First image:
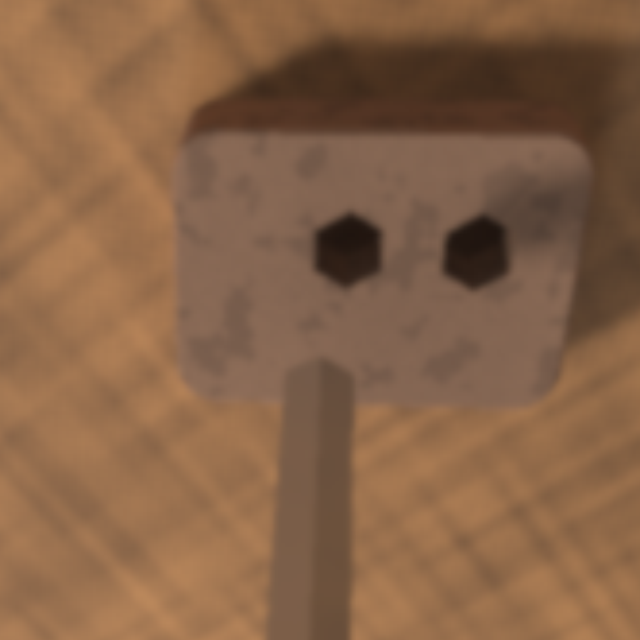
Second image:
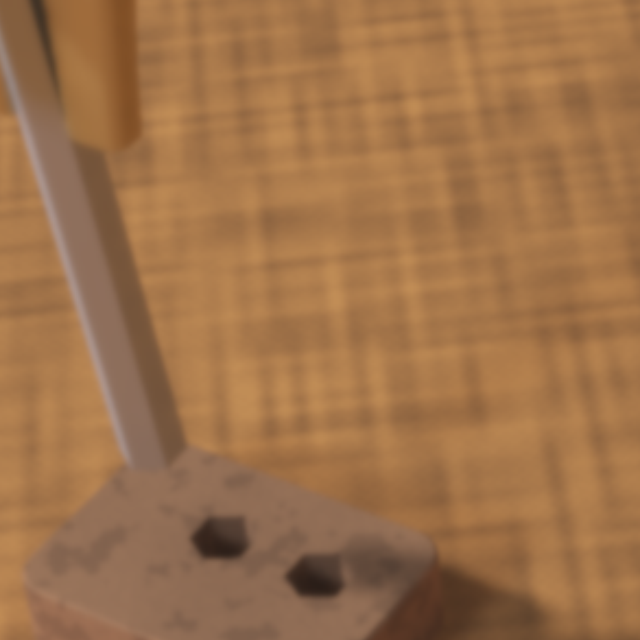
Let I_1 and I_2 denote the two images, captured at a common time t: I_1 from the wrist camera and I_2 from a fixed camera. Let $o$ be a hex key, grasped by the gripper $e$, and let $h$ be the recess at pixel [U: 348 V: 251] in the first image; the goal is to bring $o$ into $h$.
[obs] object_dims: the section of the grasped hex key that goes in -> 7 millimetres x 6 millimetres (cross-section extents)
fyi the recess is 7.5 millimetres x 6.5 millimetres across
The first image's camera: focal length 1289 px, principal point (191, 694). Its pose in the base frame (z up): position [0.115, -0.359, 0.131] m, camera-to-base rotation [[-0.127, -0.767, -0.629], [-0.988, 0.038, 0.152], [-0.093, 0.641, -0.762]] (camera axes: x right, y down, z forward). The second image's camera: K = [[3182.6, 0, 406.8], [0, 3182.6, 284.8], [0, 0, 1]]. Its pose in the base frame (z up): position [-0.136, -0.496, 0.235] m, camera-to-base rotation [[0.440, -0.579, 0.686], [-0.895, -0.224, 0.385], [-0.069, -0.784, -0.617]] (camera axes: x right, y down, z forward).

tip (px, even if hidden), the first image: (318, 386)
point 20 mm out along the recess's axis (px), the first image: (348, 343)
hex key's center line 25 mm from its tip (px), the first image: (309, 581)
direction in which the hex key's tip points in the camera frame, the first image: [0.09, -0.74, 0.67]
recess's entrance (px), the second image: (224, 537)
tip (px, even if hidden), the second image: (155, 450)
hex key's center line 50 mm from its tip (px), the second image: (45, 80)
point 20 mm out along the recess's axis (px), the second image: (203, 391)
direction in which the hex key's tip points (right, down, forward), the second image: [0.14, 0.70, 0.70]
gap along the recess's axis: 15.8 mm
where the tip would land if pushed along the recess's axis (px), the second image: (172, 565)
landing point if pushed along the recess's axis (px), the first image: (321, 312)

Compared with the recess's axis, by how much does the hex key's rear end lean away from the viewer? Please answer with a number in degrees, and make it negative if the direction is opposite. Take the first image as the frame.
8

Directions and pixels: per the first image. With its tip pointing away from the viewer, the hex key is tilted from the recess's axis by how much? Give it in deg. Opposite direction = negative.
-8

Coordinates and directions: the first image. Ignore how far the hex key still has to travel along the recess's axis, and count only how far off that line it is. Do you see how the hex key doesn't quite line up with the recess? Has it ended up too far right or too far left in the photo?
It's ended up too far left.

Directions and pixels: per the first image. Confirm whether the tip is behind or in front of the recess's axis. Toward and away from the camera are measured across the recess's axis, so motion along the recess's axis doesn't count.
behind

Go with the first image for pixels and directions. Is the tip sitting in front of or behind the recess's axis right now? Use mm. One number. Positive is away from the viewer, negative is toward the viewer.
6.0
